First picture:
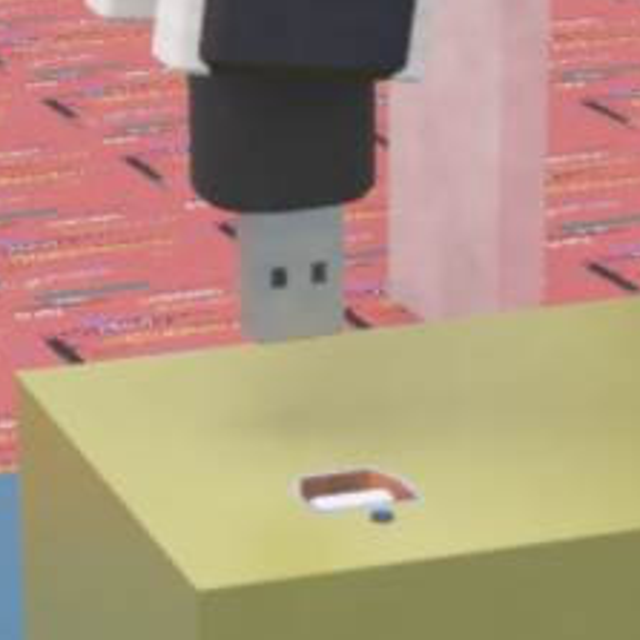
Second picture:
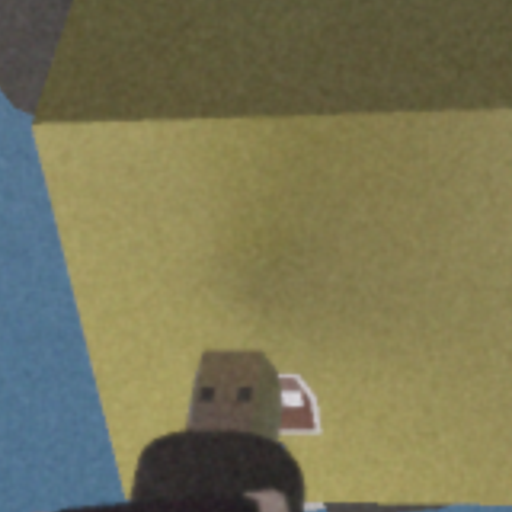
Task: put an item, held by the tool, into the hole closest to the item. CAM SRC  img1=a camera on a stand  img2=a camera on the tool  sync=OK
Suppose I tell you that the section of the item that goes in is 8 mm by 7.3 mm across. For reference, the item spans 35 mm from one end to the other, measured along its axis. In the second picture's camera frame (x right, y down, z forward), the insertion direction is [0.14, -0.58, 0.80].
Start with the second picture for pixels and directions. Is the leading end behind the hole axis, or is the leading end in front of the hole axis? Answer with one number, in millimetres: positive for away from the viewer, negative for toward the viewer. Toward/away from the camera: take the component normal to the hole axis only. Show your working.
The second picture: leading end at (238, 375), hole at (270, 404)
The first picture: leading end at (285, 327), hole at (352, 490)
Let g be the gap along the axis, d the offset away from the second picture's camera, and s the offset to the right in the second picture
s ≈ -3.6 mm
In the second picture it looks -2.3 mm out along the axis: 0.75 g + 0.66 d + 0.01 s = -2.3
In the first picture it looks 13.8 mm out along the axis: 0.93 g - 0.36 d + 0.05 s = 13.8
Solving: g = 9.5 mm, d = -14.2 mm
Answer: -14.2
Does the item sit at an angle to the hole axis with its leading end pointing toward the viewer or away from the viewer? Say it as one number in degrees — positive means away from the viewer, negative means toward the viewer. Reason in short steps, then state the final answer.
If it were straight, the item would be seen about 48° from end-on
It's seen about 48° from end-on
Its tail end leans 48 - 48 = 0°
Answer: 0
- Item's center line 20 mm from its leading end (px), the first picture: (281, 97)
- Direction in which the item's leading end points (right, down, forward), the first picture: [0.05, 0.93, 0.37]
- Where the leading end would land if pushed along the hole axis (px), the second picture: (248, 304)
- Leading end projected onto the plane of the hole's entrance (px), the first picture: (286, 433)
